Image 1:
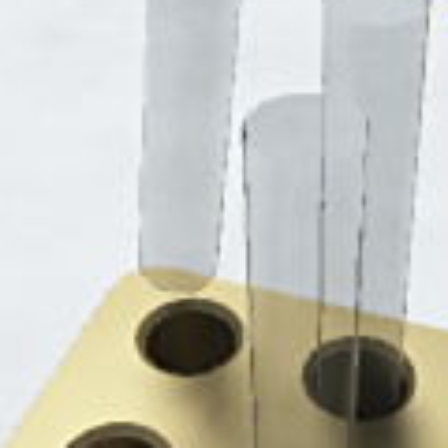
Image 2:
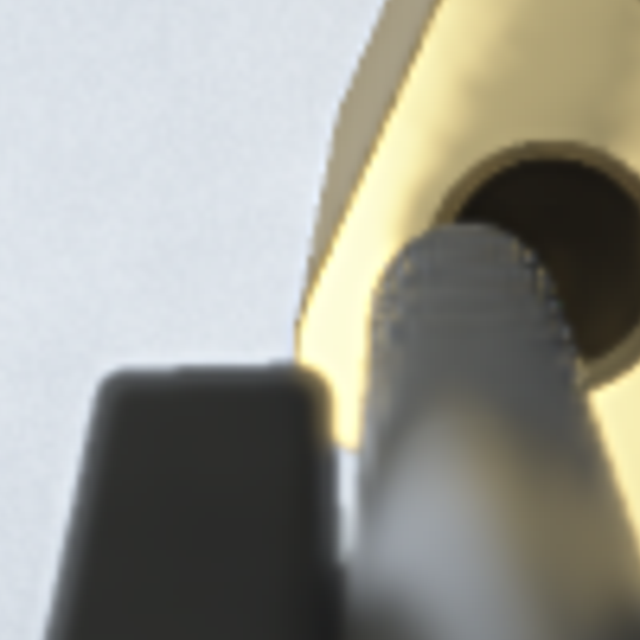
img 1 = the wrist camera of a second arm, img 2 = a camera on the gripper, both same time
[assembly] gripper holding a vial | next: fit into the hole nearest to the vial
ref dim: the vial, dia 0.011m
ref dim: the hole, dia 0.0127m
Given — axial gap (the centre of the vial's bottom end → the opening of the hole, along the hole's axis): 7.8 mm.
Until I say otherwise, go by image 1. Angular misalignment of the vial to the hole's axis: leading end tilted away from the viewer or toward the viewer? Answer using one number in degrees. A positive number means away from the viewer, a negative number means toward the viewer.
1

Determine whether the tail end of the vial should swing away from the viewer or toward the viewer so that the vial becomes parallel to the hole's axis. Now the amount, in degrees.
1 deg away

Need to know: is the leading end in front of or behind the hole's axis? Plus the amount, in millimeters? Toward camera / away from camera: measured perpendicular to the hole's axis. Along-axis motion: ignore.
5.3 mm behind

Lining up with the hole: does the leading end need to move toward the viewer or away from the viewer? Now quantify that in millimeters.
5.3 mm toward
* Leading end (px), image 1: (177, 268)
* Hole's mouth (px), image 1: (190, 335)
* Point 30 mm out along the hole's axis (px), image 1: (175, 161)
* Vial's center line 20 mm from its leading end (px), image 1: (184, 152)
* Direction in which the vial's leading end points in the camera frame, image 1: [-0.09, 0.78, 0.62]
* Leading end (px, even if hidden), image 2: (463, 319)
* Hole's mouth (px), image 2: (552, 268)
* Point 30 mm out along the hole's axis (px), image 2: (569, 410)
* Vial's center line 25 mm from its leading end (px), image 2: (472, 391)
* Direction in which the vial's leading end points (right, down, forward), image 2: [0.03, 0.12, 0.99]
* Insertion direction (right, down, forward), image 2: [0.04, 0.01, 1.00]
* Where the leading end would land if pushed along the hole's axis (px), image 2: (462, 286)
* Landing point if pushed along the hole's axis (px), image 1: (181, 309)
